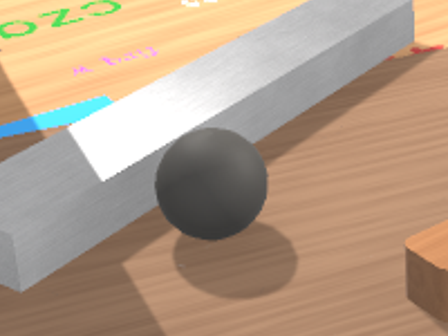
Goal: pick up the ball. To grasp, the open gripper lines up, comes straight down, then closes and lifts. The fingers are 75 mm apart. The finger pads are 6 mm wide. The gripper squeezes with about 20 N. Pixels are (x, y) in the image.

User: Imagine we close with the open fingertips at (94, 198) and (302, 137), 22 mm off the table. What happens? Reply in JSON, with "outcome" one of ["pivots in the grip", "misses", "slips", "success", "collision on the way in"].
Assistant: {"outcome": "success"}
